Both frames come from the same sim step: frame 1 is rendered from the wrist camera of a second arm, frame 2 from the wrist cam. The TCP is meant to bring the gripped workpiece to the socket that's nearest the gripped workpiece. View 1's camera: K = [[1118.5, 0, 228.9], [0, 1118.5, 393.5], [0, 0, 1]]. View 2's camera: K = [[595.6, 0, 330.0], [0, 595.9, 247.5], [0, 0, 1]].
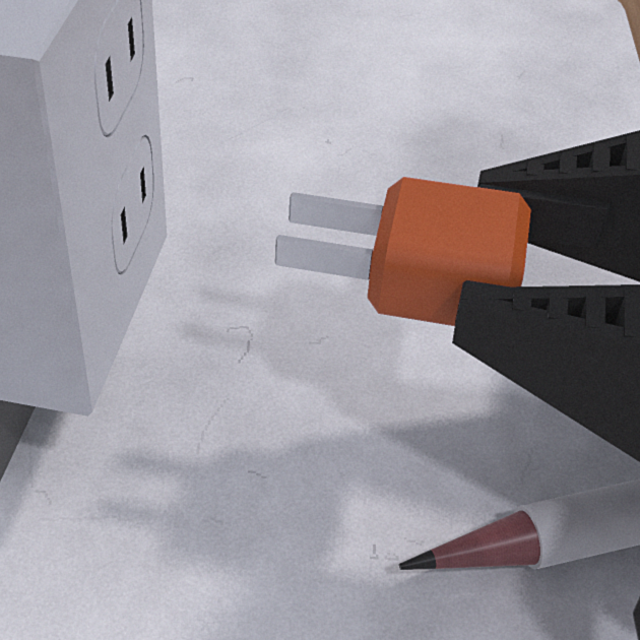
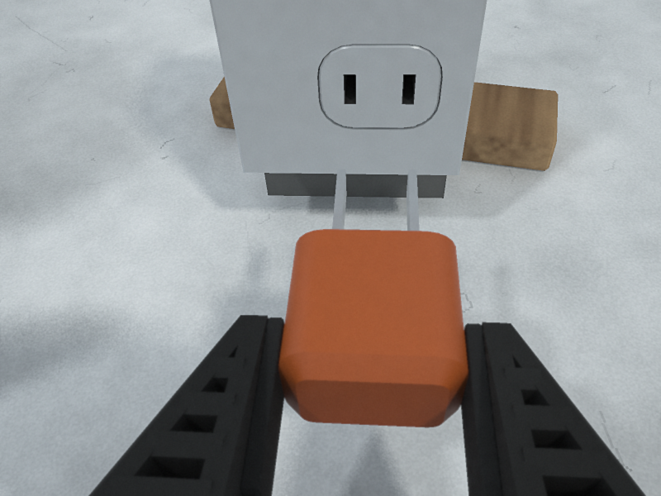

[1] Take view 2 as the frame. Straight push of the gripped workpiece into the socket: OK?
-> Yes. It's lined up and straight, so push it straight in.
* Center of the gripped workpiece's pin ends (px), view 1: (282, 228)
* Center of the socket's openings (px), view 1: (133, 204)
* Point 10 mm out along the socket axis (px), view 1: (183, 212)
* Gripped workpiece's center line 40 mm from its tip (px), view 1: (495, 261)
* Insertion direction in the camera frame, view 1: [-0.97, -0.17, 0.16]
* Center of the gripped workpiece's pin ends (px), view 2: (376, 181)
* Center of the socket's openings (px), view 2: (379, 89)
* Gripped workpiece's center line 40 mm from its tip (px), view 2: (372, 374)
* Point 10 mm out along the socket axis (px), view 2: (378, 117)
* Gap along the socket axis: 0.030 m
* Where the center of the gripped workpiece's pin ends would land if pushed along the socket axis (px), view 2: (378, 89)
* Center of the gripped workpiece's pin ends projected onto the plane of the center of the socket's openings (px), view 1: (133, 205)
